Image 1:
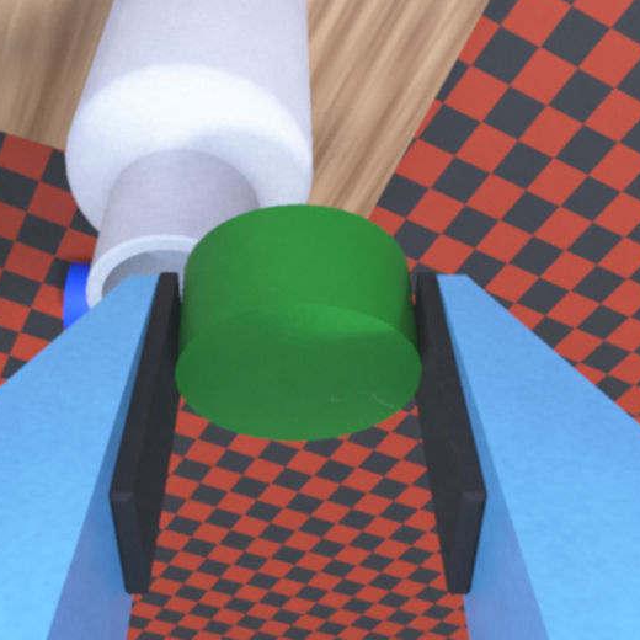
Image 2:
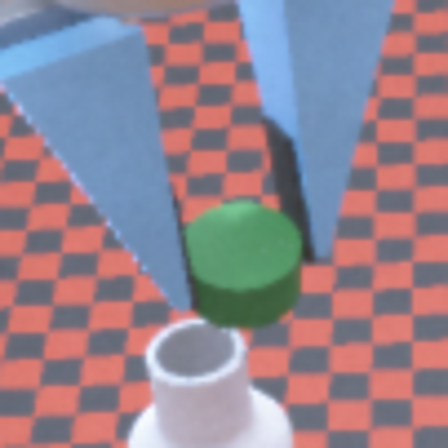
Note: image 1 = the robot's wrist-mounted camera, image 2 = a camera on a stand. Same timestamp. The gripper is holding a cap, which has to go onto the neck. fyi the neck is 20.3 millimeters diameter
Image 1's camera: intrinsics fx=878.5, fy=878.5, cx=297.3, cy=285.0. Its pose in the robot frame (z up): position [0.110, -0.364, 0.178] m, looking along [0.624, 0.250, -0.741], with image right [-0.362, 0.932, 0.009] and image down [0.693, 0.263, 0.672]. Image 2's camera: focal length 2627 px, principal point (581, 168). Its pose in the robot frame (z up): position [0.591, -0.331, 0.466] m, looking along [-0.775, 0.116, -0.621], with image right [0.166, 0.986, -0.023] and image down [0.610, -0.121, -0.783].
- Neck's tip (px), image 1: (171, 303)
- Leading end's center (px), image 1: (296, 281)
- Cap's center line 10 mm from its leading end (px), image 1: (298, 356)
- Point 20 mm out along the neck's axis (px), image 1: (152, 437)
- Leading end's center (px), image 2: (242, 287)
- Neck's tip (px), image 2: (195, 350)
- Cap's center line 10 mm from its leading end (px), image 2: (241, 254)
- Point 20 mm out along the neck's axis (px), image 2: (184, 277)
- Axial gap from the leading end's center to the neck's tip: 4.8 mm
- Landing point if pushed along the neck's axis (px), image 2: (245, 304)
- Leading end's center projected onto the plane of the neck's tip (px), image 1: (296, 253)
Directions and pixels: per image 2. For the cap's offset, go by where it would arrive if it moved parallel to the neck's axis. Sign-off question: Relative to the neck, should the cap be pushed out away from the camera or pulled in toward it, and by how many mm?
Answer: In toward the camera, 12.1 mm
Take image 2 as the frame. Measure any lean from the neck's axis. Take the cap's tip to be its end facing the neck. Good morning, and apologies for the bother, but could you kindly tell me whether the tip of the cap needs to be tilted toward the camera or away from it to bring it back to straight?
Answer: Toward
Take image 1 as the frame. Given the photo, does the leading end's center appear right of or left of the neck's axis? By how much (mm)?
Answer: Right, 14.0 mm
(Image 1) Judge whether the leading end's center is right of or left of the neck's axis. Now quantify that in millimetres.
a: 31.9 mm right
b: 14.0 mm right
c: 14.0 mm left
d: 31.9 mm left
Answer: b
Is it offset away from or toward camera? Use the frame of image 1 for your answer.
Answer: Toward
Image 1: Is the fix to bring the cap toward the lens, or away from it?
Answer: Away from the lens, 9.1 mm.
